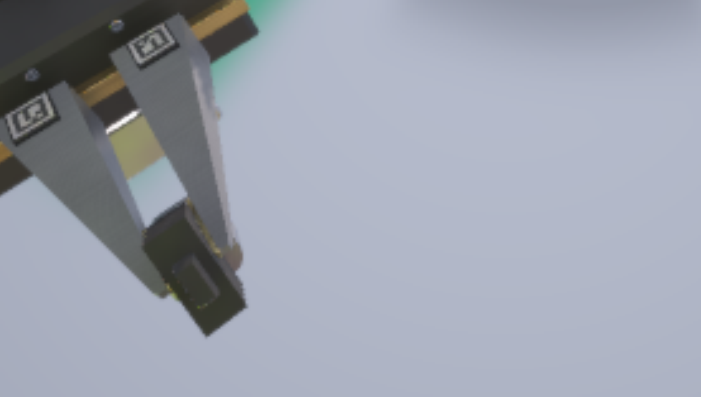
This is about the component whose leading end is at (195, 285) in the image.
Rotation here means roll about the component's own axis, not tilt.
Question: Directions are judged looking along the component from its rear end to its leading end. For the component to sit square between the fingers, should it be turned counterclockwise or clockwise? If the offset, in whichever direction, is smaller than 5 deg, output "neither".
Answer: neither

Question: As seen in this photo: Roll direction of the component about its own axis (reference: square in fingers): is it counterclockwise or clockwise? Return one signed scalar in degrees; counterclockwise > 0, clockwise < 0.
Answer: 0
